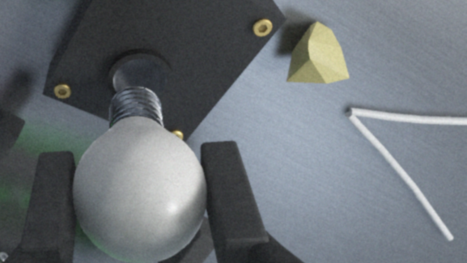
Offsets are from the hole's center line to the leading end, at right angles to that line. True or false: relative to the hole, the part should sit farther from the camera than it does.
False

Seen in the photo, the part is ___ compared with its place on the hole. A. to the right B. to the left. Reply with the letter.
B

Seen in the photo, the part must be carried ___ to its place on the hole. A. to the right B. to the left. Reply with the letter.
A

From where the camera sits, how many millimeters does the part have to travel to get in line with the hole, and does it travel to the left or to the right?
2.2 mm, to the right

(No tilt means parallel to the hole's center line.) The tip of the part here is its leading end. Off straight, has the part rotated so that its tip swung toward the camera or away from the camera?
Away from the camera

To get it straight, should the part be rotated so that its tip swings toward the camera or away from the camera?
Toward the camera

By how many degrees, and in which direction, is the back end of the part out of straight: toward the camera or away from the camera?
3°, toward the camera
